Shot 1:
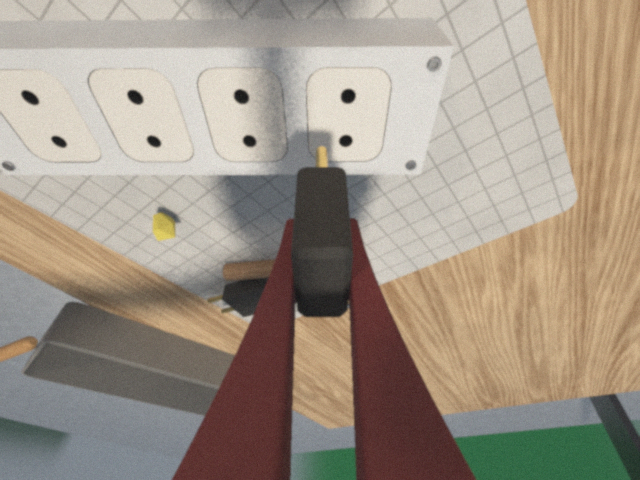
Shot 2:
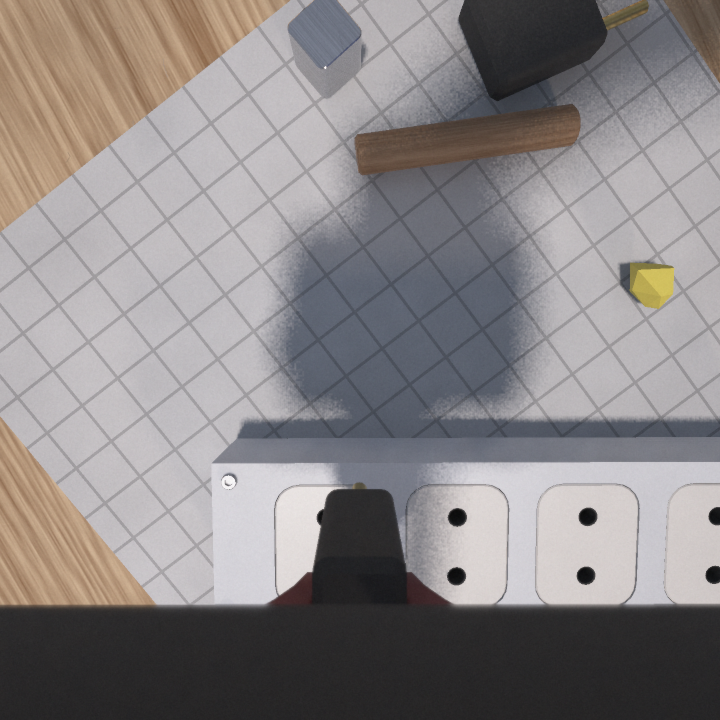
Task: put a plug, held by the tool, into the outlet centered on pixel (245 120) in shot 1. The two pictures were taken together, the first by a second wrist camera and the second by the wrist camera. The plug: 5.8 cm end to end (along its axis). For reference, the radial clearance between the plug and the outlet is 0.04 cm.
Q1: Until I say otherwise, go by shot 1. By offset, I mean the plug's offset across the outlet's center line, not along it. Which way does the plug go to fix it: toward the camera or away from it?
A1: Toward the camera, 7.1 mm.

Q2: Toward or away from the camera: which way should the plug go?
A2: Toward the camera

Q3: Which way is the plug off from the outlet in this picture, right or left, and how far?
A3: Right, 33.0 mm
